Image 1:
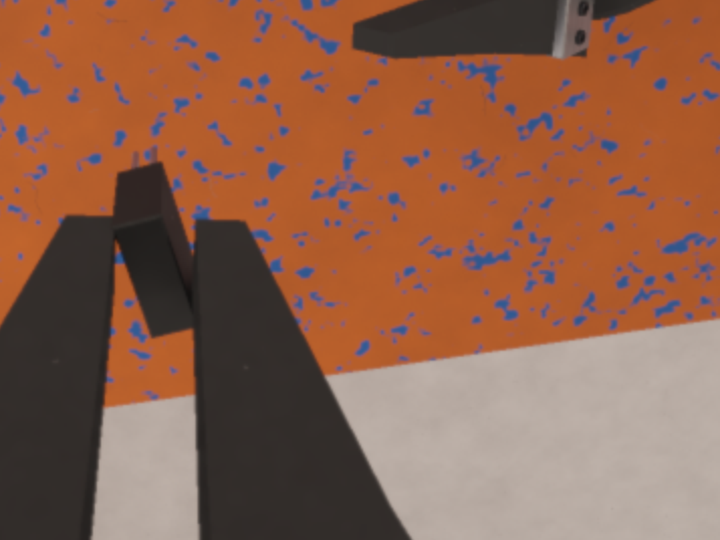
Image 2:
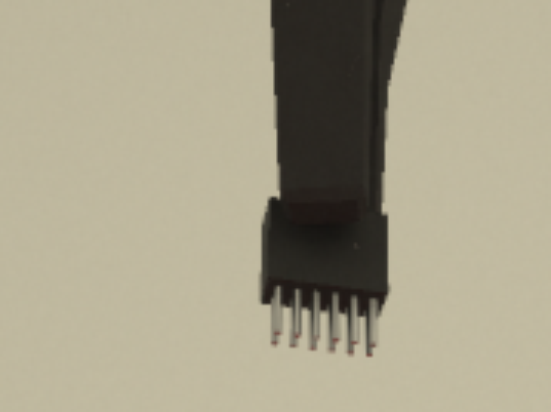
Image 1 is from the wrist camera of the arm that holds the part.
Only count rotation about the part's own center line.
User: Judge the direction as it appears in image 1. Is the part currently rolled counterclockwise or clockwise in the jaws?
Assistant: Counterclockwise
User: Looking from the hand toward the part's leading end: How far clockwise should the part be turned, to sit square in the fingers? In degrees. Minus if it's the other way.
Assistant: 18
